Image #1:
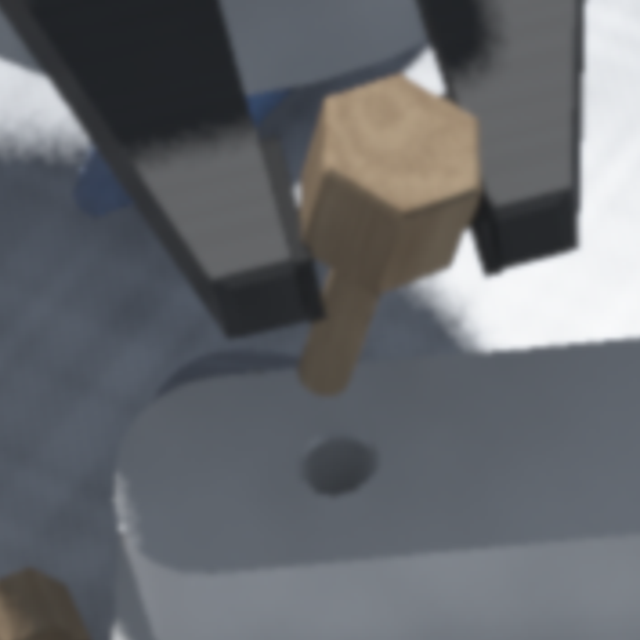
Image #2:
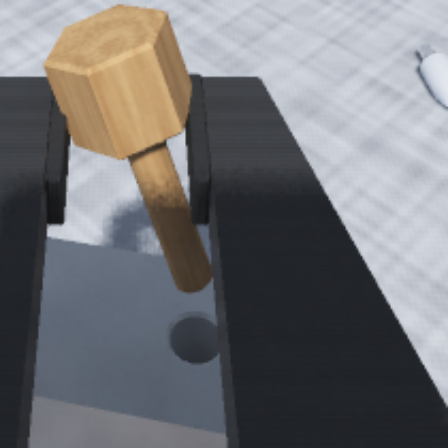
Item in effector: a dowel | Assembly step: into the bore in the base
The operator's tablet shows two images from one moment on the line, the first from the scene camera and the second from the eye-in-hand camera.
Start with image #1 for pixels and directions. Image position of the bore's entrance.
(337, 462)

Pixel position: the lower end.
(322, 376)

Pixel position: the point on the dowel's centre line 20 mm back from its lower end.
(368, 245)

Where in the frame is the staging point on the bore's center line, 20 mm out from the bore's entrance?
(302, 318)

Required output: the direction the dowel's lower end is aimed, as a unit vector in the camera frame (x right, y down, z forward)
[-0.25, 0.49, 0.83]

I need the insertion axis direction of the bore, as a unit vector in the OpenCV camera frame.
[0.10, 0.59, 0.80]

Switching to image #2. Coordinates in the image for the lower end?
(195, 280)

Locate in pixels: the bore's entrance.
(196, 337)

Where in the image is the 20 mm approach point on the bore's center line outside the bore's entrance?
(201, 224)

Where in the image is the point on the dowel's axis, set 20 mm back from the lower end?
(144, 142)

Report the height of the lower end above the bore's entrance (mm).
11.3

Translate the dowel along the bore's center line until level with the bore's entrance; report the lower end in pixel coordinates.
(192, 341)

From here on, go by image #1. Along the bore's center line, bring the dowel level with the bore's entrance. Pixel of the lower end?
(341, 456)

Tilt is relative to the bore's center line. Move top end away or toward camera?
away

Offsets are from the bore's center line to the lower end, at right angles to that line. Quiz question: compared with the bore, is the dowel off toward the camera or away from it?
Away from it

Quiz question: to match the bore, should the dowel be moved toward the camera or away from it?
Toward it
